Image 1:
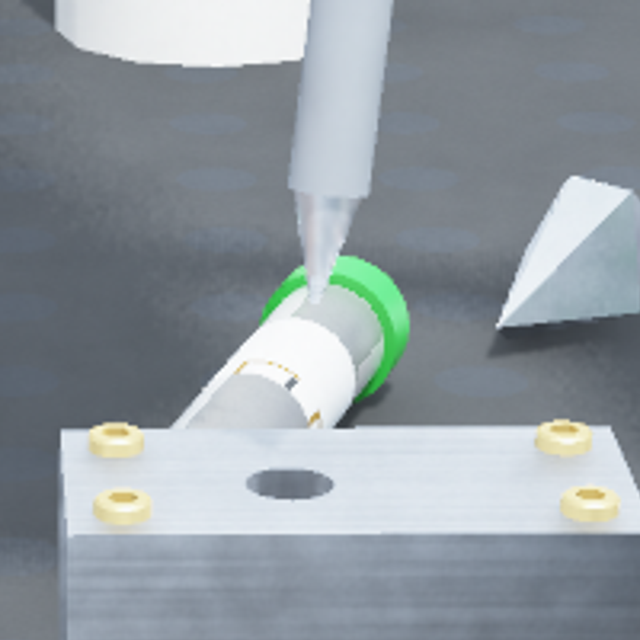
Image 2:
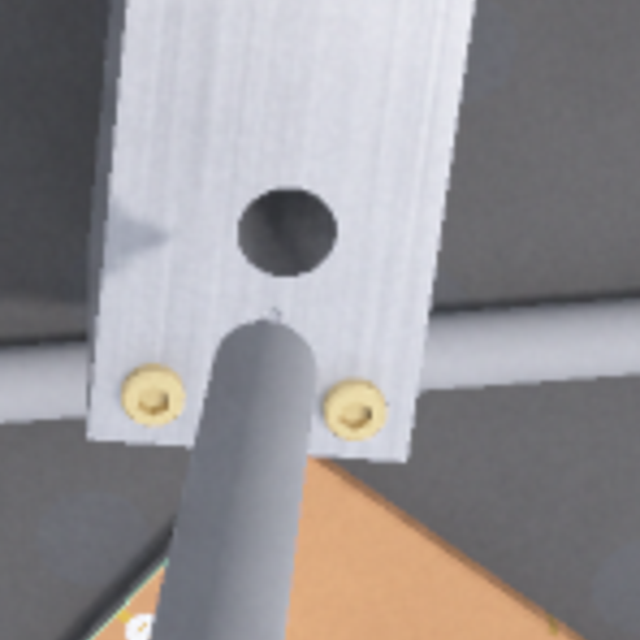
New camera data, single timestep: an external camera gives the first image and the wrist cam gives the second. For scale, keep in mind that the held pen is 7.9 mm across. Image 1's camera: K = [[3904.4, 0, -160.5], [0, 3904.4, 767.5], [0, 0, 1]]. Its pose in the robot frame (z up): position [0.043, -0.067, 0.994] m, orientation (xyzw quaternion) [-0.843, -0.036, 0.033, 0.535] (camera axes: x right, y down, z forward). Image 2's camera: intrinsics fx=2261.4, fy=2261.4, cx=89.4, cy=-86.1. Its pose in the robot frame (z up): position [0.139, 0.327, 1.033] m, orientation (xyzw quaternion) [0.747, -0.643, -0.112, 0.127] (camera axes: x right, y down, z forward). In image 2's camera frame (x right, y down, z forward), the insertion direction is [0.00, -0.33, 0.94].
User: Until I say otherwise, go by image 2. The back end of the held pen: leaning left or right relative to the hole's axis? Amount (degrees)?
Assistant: 7 degrees left

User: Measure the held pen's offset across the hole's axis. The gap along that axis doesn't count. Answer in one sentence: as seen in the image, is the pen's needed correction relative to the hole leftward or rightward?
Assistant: Its needed correction is rightward.

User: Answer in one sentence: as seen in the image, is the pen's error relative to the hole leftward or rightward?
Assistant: Its error is leftward.

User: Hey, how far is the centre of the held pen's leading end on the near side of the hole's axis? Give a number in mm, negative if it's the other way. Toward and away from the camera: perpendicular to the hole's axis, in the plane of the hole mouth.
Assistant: 2.6

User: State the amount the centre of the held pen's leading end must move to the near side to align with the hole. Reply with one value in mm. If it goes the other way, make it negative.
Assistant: -2.6

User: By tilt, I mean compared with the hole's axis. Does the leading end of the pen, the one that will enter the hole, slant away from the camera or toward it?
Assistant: away

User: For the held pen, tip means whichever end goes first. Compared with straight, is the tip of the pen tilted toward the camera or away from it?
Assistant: The tip is tilted 8° away from the camera.
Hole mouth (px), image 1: (289, 483)
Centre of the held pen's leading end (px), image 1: (314, 303)
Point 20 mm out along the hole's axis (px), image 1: (296, 290)
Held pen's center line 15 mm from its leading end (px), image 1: (333, 149)
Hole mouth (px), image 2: (287, 232)
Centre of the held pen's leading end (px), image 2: (275, 311)
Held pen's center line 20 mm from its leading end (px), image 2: (255, 421)
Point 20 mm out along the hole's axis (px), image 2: (306, 350)
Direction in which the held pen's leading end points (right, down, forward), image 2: [0.15, -0.22, 0.96]
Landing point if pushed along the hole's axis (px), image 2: (260, 210)
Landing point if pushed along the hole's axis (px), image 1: (307, 474)

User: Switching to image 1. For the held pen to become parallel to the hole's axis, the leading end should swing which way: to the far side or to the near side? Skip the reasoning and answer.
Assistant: Far side

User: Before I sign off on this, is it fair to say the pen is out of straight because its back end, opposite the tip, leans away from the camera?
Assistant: Yes
